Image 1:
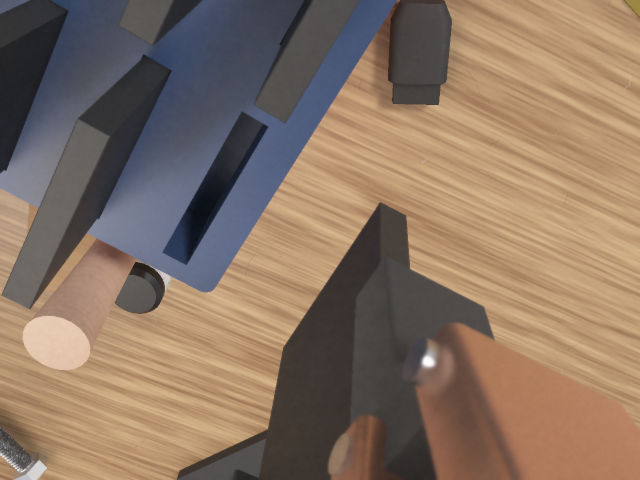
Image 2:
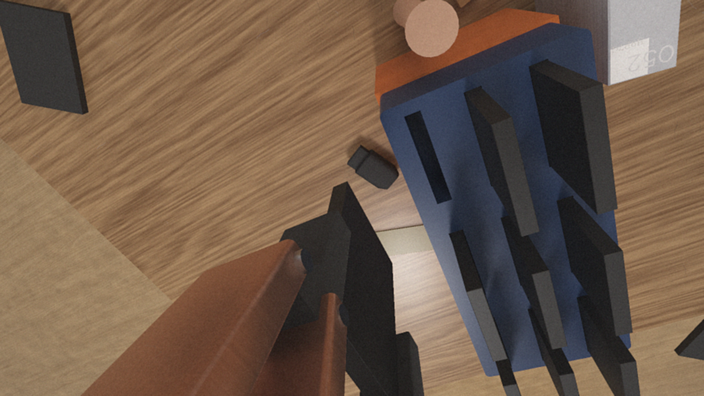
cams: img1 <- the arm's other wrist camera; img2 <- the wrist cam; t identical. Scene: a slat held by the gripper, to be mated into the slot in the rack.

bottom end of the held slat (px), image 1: [340, 285]
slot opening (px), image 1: [212, 193]
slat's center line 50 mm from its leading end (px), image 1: [326, 459]
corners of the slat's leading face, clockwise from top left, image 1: [380, 201], [406, 215], [306, 357], [283, 346]
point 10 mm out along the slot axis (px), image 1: [203, 212]
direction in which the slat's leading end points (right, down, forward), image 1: [0.07, -0.50, 0.86]
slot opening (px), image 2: [429, 160]
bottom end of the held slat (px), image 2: [364, 226]
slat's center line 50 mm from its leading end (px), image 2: [358, 319]
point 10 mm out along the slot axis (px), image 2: [432, 170]
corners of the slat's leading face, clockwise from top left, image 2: [333, 186], [347, 180], [392, 263], [379, 267]
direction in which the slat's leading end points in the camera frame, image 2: [0.07, -0.50, 0.86]
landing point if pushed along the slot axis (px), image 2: [366, 199]
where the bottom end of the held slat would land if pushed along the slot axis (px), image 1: [345, 234]

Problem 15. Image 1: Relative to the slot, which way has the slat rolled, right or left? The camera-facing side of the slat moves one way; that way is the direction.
left

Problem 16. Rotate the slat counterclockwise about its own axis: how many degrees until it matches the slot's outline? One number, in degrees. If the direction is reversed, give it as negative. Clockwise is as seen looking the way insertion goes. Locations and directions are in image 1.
-2

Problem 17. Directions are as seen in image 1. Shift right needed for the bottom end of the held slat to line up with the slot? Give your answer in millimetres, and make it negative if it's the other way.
-34

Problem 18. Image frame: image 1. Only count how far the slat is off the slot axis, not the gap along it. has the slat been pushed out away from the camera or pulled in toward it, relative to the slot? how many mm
pushed out away from the camera, 1 mm

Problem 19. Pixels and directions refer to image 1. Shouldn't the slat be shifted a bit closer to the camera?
Yes
